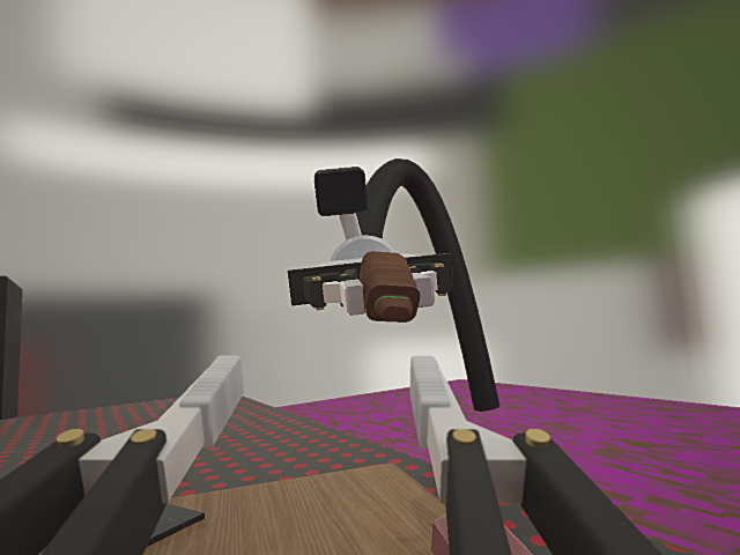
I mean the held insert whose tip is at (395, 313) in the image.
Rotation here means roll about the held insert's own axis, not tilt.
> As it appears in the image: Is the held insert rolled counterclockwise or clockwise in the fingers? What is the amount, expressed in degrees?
clockwise, 11°

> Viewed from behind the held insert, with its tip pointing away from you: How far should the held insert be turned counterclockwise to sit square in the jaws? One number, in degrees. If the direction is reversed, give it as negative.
-11
